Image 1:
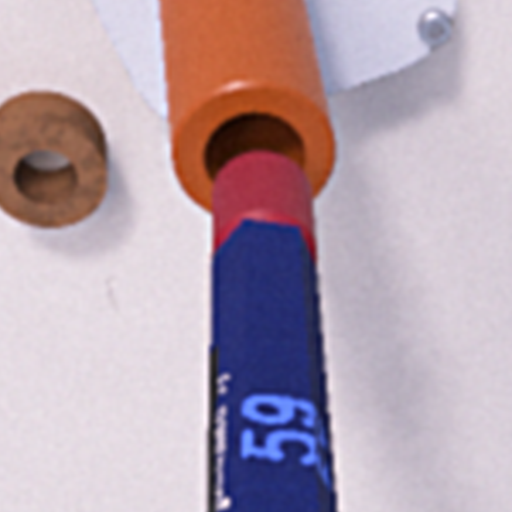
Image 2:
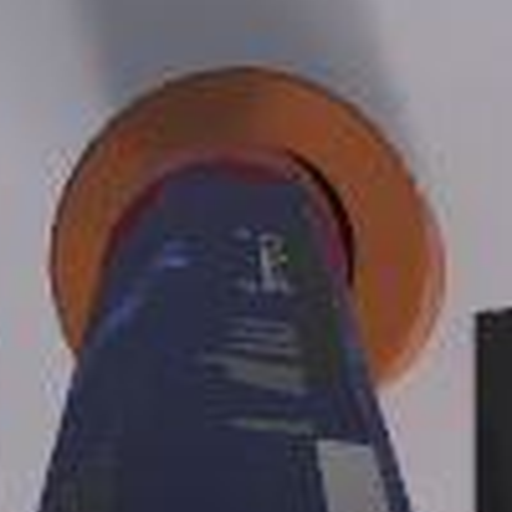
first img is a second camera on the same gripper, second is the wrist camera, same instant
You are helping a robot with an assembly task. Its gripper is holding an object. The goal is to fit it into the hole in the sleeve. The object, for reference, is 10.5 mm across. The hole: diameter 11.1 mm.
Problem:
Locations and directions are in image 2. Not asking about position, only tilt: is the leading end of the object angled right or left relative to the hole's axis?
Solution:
left
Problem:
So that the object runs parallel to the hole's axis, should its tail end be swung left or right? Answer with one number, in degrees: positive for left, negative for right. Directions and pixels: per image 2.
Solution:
4
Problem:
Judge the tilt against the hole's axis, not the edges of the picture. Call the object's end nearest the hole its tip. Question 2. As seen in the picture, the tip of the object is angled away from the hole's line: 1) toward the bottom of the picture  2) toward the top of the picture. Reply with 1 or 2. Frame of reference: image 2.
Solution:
2
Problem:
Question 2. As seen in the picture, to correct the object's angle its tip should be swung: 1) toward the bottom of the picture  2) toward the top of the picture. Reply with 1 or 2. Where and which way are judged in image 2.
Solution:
1
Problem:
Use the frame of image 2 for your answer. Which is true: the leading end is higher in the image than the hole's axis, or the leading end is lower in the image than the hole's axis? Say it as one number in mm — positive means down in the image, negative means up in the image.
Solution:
-0.1
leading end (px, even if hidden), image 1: (262, 193)
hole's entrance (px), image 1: (254, 157)
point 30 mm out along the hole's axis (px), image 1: (281, 335)
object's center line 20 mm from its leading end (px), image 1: (265, 293)
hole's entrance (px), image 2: (237, 257)
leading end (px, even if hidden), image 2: (222, 253)
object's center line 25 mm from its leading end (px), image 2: (225, 318)
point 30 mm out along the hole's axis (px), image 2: (188, 246)
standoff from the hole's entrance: 6.7 mm
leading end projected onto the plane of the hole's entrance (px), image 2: (232, 255)
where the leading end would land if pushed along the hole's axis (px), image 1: (257, 158)
